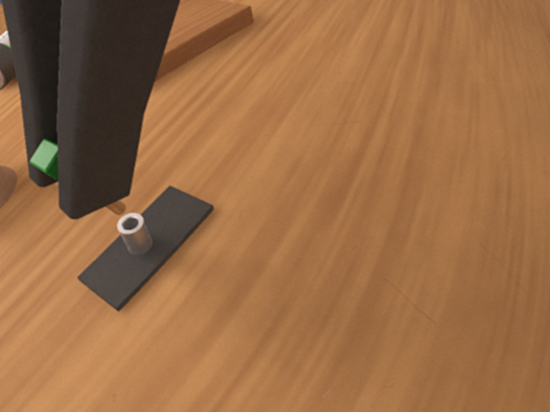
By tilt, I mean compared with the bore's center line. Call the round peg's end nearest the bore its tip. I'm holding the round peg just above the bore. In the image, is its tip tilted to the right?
Yes
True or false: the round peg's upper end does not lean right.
true
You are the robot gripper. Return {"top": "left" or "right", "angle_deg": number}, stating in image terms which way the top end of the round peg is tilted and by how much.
{"top": "left", "angle_deg": 15.6}
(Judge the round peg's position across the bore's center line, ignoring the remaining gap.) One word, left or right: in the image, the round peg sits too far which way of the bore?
left
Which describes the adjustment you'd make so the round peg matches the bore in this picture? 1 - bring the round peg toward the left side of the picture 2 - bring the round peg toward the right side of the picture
2
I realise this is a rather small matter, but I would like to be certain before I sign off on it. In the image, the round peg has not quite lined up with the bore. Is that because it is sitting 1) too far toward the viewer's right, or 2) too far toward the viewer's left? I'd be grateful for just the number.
2
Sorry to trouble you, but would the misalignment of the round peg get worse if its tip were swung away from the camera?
Yes
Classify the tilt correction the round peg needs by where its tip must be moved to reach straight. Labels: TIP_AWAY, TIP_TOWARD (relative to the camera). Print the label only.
TIP_TOWARD
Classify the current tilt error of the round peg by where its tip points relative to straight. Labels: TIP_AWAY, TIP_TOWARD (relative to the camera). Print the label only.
TIP_AWAY
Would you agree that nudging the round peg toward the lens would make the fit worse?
No
